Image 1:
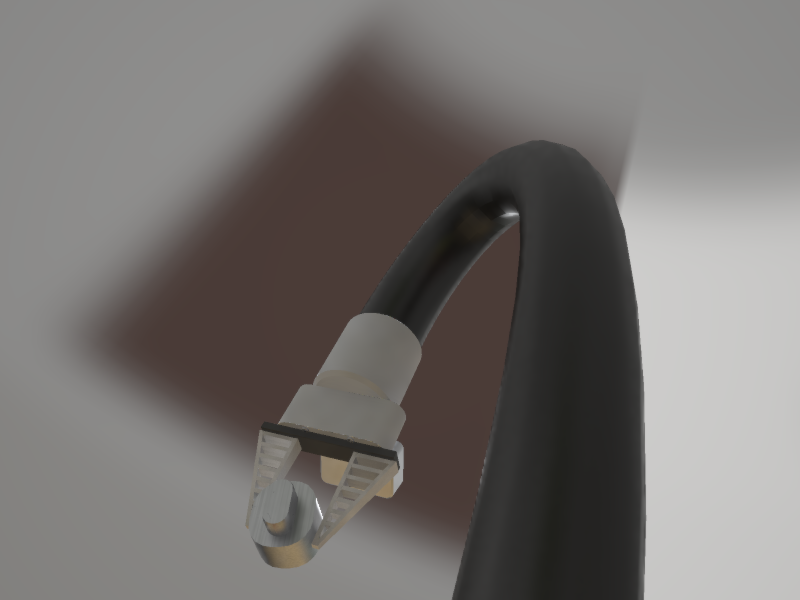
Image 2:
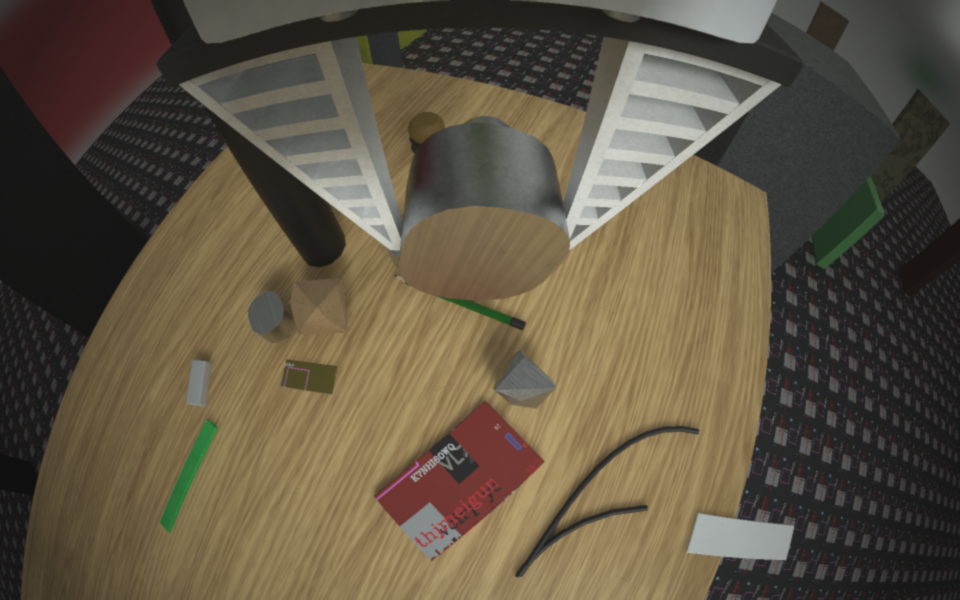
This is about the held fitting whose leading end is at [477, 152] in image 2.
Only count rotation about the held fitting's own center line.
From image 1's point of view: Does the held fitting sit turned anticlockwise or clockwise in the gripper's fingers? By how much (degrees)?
anticlockwise, 17°

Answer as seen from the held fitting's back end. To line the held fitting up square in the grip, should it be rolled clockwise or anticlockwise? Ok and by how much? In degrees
anticlockwise, 17°

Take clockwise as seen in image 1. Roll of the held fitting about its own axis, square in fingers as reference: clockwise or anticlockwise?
anticlockwise

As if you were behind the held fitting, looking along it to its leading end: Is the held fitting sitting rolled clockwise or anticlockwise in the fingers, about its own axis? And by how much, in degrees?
clockwise, 17°
